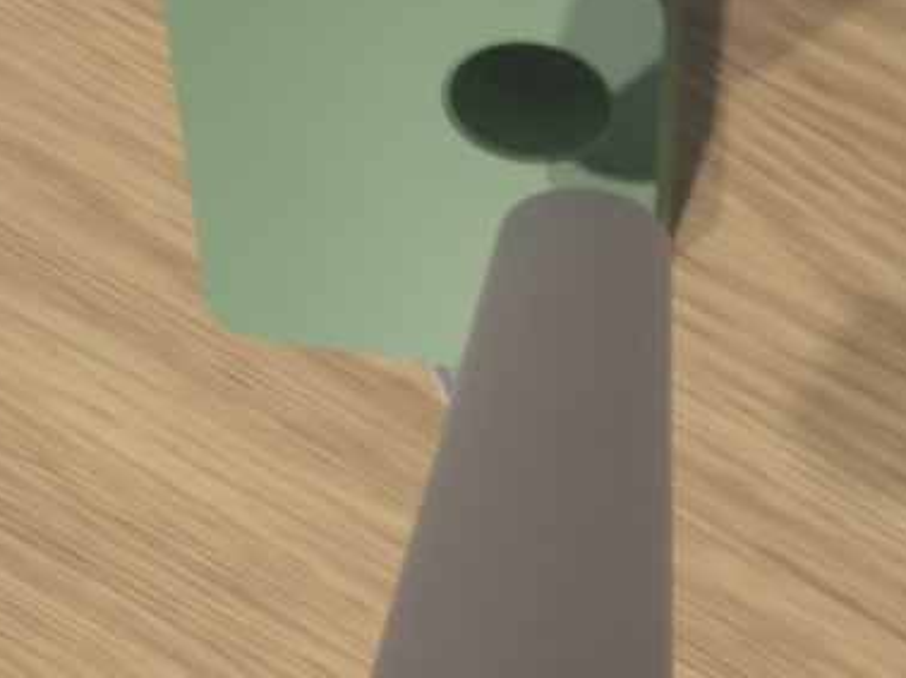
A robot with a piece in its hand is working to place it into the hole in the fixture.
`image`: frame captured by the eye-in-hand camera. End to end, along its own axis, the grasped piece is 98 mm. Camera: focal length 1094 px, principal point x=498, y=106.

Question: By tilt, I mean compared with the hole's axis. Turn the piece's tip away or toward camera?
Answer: toward
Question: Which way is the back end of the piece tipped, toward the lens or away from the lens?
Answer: Toward the lens
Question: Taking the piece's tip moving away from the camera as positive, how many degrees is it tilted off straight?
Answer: 2.6°
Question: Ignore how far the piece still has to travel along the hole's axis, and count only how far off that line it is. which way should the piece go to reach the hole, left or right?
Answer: left
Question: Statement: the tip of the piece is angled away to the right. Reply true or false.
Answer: false
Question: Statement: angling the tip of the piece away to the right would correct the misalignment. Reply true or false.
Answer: true
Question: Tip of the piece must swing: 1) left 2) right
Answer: 2
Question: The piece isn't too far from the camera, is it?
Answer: Yes, it is.
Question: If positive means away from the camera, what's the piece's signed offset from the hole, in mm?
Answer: +9.7 mm
